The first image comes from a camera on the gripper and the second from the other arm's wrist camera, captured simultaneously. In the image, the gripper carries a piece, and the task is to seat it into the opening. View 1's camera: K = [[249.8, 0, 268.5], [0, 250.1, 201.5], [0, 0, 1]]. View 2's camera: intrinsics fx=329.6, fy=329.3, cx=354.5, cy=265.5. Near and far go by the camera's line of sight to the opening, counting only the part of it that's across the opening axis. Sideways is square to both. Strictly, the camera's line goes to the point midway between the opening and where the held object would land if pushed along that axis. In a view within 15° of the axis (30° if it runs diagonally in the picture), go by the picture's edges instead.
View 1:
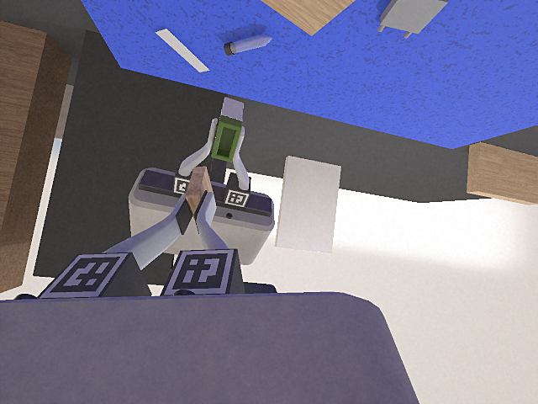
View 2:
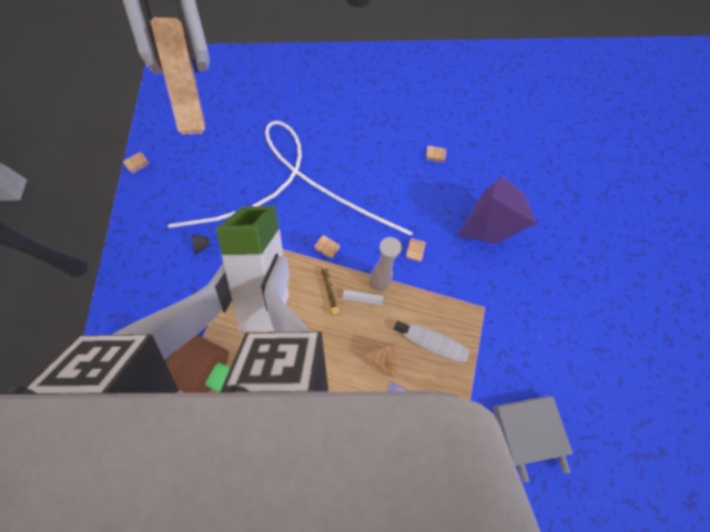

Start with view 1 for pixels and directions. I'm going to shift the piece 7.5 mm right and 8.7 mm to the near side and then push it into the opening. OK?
No. Twist the piece 23° clockwise, as seen from its back end. Then make that move, and guide it straight in.
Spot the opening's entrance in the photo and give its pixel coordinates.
(225, 143)
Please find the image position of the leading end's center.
(204, 179)
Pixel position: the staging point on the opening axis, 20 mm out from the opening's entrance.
(223, 162)
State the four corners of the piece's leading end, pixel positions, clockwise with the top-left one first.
(196, 167), (204, 166), (211, 190), (203, 191)
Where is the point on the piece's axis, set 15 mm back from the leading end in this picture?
(199, 198)
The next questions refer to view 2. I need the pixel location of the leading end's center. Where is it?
(193, 132)
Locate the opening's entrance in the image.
(248, 215)
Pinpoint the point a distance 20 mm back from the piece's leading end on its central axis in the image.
(172, 42)
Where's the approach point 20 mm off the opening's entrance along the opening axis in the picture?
(236, 150)
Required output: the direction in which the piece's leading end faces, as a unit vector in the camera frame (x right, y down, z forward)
[0.04, 0.90, 0.44]
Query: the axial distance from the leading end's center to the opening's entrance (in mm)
25.8 mm
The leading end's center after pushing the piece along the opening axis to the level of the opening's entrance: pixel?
(215, 225)
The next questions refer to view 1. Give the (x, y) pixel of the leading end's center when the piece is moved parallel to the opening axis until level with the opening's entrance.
(210, 153)
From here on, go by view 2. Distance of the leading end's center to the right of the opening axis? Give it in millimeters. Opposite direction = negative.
-10.1
